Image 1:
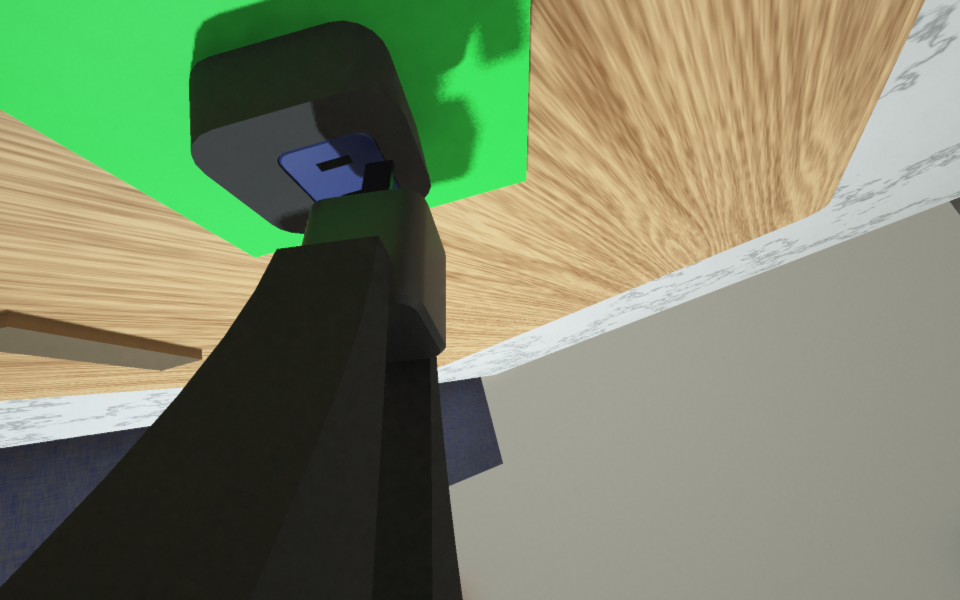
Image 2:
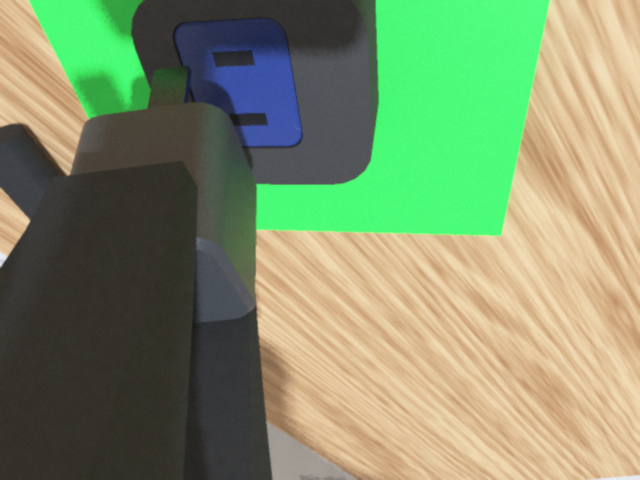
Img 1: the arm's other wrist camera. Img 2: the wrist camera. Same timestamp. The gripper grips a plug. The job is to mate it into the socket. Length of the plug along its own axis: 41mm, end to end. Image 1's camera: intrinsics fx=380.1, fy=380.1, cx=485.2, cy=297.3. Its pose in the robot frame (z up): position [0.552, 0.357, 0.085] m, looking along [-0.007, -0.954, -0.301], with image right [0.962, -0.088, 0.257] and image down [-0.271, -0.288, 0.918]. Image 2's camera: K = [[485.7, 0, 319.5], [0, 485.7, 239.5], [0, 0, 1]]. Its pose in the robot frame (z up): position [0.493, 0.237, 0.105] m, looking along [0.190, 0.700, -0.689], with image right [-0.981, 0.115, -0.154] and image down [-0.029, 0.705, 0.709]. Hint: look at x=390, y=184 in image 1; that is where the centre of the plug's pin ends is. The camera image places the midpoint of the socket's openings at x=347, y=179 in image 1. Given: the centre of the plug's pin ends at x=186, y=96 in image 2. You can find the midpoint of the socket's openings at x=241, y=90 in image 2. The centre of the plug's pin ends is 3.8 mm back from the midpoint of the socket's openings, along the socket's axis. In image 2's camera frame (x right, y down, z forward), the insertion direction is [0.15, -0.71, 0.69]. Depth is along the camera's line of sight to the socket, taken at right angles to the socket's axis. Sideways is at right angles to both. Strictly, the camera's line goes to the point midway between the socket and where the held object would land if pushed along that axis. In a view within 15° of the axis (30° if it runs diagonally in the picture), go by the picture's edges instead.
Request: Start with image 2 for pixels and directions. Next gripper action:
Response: Swing the plug's back end 17.1 degrees to the left and 3.9 degrees nearer to the camera, pivoting on its leading end. Shift the plug 8.0 mm to the right and 5.7 mm nearer to the camera. Then slide it straight in.

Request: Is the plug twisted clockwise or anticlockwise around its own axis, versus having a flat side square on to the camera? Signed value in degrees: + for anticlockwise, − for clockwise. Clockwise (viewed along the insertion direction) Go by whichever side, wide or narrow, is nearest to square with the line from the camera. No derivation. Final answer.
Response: 25.7
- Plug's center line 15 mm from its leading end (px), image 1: x=384, y=231
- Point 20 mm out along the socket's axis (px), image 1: x=360, y=252
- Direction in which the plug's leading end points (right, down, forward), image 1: [-0.05, -0.85, 0.52]
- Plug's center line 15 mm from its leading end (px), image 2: x=178, y=157
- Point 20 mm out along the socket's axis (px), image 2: x=209, y=151
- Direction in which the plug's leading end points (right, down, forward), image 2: [-0.05, -0.85, 0.52]
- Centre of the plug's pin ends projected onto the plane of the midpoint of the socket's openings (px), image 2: x=192, y=86
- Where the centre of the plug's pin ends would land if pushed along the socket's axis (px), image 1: x=387, y=171
